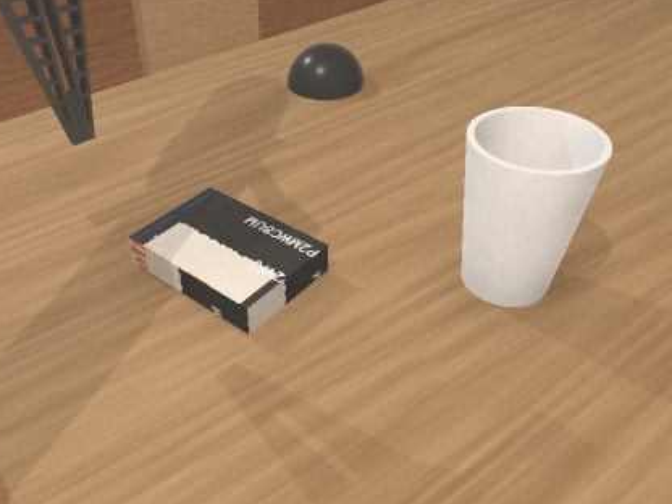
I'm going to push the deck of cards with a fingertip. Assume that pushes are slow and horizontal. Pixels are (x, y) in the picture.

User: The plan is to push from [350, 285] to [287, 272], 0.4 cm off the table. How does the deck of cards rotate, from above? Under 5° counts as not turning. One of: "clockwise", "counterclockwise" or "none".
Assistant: none
